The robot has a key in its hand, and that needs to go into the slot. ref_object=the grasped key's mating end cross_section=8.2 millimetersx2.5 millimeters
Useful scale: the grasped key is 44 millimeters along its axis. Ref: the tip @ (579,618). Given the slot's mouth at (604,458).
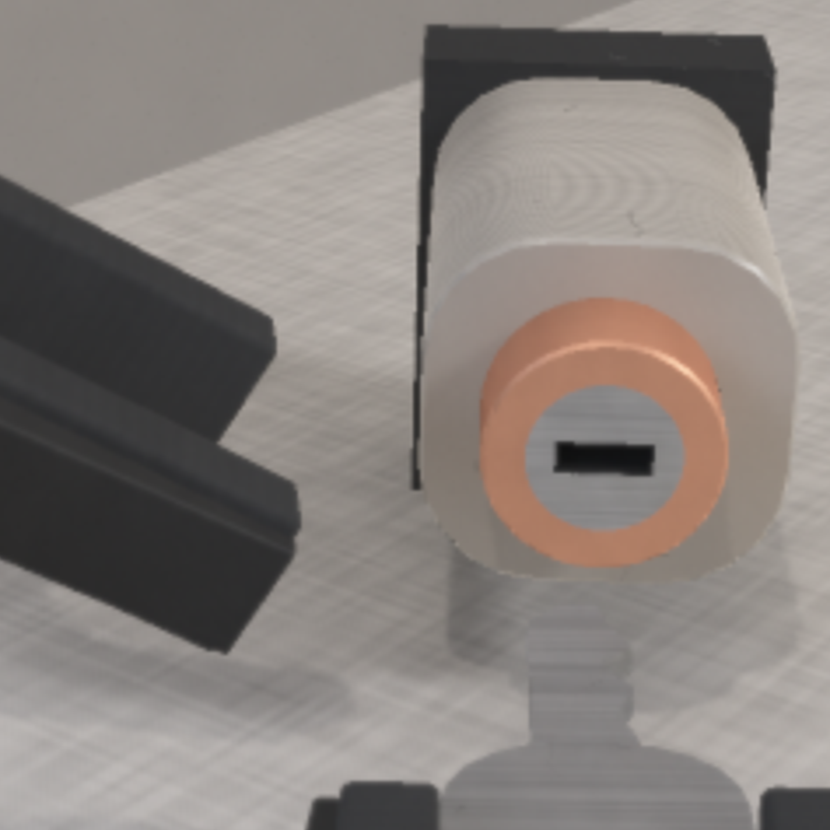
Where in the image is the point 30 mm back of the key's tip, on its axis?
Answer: (593,816)

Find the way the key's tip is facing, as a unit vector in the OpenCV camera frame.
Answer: [0.02, -0.41, 0.91]

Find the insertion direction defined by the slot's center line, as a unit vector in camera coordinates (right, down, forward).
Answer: [0.02, -0.44, 0.90]

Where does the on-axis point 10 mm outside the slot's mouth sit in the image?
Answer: (608,507)

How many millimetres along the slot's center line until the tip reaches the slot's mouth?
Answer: 30.8 mm

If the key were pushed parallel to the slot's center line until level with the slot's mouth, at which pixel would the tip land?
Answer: (569,455)

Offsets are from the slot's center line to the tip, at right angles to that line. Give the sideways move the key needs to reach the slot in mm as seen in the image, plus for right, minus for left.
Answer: +3.0 mm

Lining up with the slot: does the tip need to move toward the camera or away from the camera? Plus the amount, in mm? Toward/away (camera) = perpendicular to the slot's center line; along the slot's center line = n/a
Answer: Away, 0.6 mm

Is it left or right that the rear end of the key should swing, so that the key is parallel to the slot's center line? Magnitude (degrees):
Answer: Left, 0.2°

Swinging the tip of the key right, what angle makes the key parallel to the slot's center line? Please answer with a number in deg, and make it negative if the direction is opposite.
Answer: 0.2

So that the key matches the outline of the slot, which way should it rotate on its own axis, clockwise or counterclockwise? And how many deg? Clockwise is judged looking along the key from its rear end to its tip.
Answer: Clockwise, 1.4°

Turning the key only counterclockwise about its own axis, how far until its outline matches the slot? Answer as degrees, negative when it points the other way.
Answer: -1.4

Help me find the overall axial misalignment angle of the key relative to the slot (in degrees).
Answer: 1.5°
